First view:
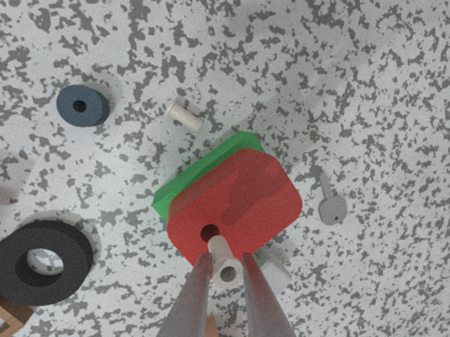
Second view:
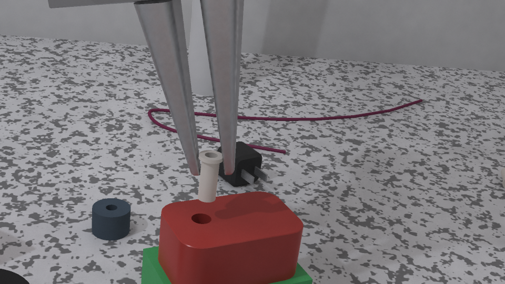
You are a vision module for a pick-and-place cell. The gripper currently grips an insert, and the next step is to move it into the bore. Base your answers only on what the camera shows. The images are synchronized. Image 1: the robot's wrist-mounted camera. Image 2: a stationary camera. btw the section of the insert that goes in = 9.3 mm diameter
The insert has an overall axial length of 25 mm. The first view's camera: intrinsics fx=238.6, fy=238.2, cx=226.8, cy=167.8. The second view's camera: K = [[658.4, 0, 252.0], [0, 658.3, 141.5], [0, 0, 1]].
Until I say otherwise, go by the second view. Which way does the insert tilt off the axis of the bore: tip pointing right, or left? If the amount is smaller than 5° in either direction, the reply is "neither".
neither

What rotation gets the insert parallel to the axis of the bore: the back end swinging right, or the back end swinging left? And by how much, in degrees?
0.3° left

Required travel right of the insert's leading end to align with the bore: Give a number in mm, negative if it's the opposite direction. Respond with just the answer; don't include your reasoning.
-1.6

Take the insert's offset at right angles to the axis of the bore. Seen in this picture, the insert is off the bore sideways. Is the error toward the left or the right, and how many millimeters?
Toward the right, 1.6 mm

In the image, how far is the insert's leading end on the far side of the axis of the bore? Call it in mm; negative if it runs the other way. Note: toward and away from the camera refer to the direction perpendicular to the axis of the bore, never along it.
-0.1

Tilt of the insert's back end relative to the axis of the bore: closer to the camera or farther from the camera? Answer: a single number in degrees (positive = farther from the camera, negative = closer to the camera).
1.7
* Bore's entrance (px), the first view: (210, 233)
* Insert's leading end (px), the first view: (217, 244)
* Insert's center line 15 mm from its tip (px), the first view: (223, 260)
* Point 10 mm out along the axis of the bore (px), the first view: (213, 242)
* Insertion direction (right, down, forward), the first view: [-0.21, -0.19, 0.96]
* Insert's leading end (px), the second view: (206, 198)
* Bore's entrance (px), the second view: (201, 218)
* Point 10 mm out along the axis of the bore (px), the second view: (203, 202)
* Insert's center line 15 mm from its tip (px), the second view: (209, 172)
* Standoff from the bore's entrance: 12.6 mm
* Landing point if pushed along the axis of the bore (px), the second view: (204, 219)
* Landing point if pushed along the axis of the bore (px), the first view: (213, 232)

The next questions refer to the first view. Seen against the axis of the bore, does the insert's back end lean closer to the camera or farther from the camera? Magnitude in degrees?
1.6° closer
